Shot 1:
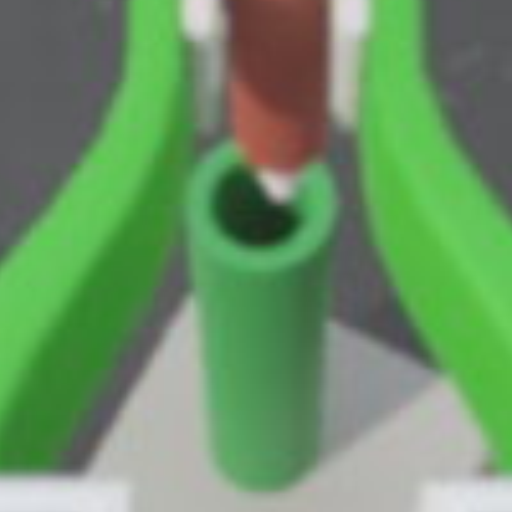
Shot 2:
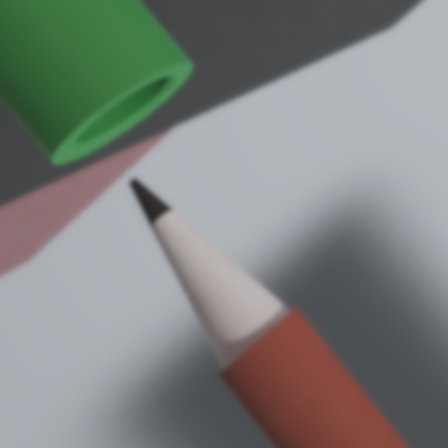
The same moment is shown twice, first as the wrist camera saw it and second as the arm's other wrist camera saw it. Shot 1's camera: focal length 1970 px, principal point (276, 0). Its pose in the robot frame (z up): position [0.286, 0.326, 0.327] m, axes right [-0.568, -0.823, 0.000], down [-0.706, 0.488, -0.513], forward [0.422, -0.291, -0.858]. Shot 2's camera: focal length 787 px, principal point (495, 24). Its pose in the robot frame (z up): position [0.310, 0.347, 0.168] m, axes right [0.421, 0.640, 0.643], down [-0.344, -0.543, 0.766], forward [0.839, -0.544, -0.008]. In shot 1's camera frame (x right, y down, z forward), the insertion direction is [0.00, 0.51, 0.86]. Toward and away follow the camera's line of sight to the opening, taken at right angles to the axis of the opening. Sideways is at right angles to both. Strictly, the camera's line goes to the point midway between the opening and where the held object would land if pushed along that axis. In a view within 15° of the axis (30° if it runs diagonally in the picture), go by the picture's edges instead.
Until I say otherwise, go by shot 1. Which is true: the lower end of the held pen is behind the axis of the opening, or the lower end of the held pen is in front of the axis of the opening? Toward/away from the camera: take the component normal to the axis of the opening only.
in front

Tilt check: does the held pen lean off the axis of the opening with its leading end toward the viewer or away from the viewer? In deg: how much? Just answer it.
away, 5°

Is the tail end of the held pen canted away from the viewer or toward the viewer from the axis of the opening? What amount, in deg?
toward, 5°

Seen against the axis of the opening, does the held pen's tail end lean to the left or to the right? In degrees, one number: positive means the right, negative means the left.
-1

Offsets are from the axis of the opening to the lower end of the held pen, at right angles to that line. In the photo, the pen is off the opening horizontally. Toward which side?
The right side

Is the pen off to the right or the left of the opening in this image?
The right
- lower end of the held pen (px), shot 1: (284, 203)
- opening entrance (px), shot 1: (260, 201)
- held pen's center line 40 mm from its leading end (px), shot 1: (278, 24)
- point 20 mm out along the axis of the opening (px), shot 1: (259, 106)
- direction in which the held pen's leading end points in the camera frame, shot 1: [0.02, 0.44, 0.90]
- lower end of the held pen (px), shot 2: (131, 179)
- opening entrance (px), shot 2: (126, 112)
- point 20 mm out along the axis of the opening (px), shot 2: (263, 277)
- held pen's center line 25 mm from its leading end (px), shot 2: (307, 402)
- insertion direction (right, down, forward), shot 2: [-0.64, -0.77, 0.01]
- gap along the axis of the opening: 6 mm
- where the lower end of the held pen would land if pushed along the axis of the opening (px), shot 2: (91, 131)
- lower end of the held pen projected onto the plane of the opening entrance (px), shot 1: (284, 228)

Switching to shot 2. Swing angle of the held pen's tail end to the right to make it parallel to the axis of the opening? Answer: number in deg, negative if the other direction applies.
1

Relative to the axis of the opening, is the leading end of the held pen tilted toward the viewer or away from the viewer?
away
